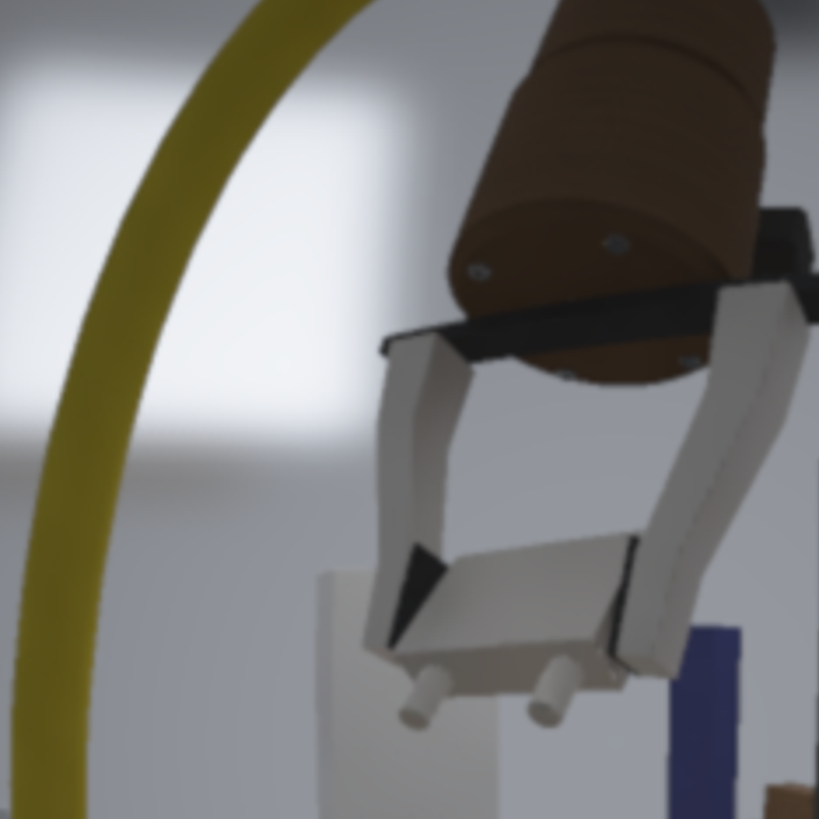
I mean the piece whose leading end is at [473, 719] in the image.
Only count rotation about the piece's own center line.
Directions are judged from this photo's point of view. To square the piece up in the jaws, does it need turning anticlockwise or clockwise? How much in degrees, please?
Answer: 6° clockwise

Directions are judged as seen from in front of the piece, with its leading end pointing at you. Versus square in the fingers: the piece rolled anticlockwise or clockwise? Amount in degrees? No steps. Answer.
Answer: 6° anticlockwise

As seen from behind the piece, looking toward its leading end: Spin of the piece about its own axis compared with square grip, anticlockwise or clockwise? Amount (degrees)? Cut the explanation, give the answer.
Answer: 6° clockwise
